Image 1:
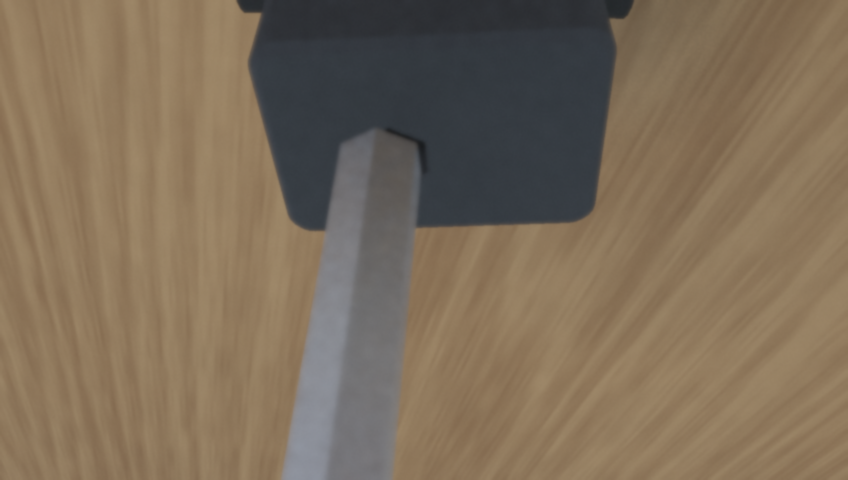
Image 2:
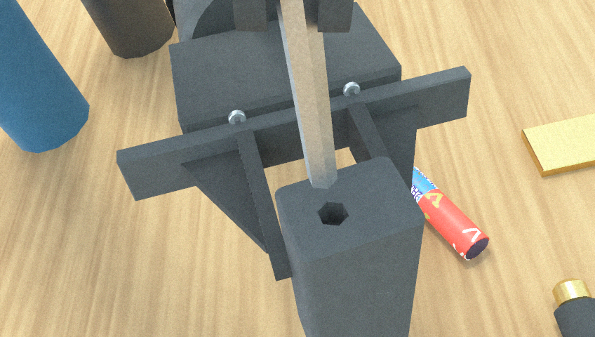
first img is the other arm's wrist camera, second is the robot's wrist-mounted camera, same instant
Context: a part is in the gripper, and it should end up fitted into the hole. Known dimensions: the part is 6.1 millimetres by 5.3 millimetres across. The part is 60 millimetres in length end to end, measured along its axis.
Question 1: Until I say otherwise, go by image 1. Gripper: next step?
Tilt the part's tail end 3° right and 7° to the near side, pivoting on its tip. Shift the part 0.8 mm right and 5.2 mm to the far side. Then guide it straight in.
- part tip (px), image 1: (382, 154)
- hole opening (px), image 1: (391, 160)
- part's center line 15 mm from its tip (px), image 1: (357, 340)
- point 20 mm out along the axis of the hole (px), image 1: (379, 371)
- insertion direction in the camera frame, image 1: [0.01, -0.74, 0.68]
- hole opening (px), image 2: (333, 213)
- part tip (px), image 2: (322, 178)
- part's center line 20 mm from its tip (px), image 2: (313, 115)
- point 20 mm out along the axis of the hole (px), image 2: (328, 145)
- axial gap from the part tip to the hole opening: 5.3 mm
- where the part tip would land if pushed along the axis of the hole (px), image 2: (324, 194)
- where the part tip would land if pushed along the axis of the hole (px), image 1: (385, 108)
